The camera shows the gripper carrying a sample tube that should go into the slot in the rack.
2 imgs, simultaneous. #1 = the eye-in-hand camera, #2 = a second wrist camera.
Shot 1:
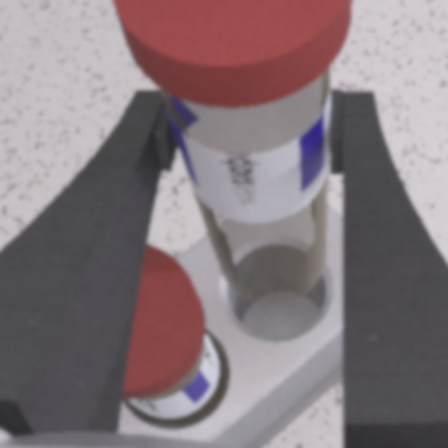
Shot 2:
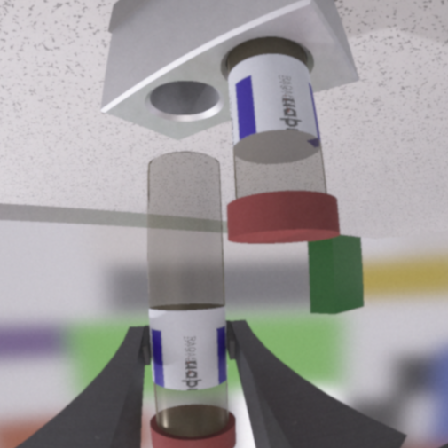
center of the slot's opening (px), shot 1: (276, 287)
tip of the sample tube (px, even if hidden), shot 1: (272, 254)
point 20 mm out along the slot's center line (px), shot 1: (272, 264)
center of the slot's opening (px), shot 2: (184, 102)
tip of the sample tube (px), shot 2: (183, 163)
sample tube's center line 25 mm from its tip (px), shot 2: (184, 227)
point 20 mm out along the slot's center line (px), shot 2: (184, 145)
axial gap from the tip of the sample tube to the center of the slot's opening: 27.6 mm
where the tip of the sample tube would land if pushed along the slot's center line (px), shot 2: (183, 102)
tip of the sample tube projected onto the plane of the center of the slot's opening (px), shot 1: (277, 287)
